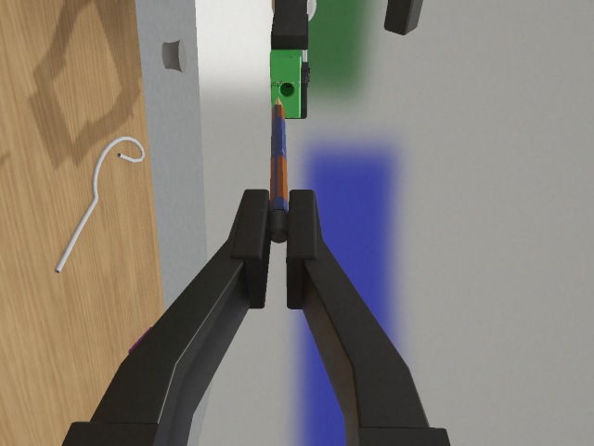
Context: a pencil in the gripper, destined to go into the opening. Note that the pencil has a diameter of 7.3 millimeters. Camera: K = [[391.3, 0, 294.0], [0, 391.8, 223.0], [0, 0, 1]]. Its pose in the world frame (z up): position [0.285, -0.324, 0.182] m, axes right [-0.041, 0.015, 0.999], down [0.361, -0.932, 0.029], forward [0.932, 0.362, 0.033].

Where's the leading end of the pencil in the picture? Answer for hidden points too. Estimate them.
[278, 97]
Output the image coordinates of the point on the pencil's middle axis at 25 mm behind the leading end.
[278, 115]
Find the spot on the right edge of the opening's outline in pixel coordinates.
[293, 91]
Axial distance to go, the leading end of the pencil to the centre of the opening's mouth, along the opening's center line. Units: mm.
26.7 mm
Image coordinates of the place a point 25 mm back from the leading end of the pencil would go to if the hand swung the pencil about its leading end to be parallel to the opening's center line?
[275, 114]
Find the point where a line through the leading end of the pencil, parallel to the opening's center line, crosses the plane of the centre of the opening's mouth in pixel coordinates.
[280, 81]
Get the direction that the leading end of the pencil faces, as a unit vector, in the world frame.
[0.48, 0.88, -0.03]
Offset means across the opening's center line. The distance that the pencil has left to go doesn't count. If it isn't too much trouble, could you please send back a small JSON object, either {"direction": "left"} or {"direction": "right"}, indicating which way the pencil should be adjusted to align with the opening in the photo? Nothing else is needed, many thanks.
{"direction": "right"}
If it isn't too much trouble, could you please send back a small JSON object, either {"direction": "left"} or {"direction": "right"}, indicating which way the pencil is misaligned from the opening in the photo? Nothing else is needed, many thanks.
{"direction": "left"}
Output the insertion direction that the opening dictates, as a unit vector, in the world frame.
[0.50, 0.87, 0.03]
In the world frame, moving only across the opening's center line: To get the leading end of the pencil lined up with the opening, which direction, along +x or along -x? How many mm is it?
4.4 mm +x
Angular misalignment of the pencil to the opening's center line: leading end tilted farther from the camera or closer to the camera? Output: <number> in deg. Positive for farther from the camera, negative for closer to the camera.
-1
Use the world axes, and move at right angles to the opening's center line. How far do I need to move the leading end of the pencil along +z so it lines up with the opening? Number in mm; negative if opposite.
4.5
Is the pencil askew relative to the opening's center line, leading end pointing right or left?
left
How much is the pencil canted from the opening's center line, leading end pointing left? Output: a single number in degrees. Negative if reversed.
3
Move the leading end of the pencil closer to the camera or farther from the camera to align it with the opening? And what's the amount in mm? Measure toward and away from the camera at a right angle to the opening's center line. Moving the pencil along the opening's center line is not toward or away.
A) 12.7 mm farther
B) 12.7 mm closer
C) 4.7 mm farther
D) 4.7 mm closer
C
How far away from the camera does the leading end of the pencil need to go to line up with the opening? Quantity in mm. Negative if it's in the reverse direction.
4.7
